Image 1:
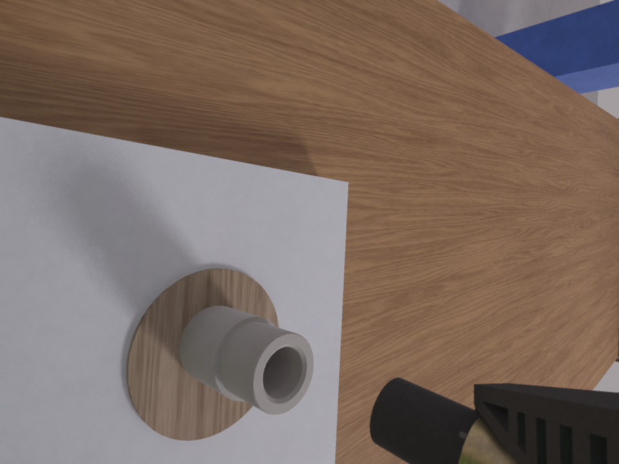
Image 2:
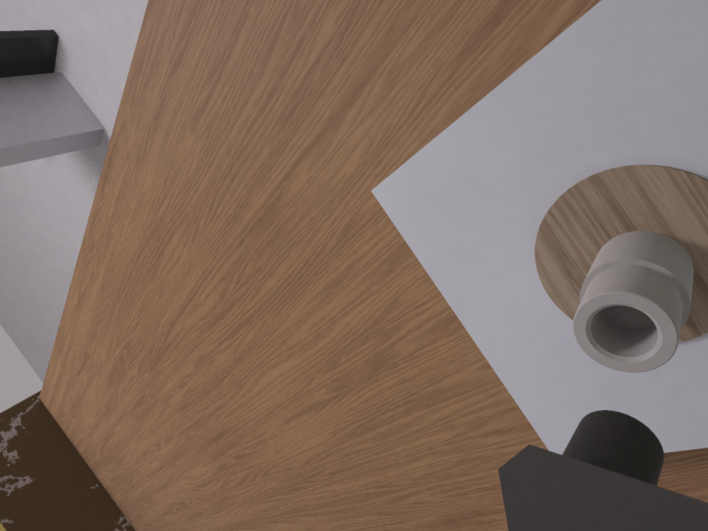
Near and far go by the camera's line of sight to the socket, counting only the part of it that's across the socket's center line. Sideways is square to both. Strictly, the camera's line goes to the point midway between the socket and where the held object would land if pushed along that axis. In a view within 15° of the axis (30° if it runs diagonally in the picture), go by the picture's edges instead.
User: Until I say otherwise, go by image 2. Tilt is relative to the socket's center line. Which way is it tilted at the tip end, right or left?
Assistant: right

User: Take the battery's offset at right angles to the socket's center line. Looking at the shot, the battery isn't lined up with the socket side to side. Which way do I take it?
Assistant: Left

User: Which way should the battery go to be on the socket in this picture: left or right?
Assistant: left

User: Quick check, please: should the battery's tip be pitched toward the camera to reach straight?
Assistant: Yes

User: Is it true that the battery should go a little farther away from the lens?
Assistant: No

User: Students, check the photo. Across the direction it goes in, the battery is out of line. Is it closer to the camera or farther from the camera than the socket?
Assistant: Farther

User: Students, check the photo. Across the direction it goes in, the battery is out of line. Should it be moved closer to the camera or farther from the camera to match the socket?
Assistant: Closer
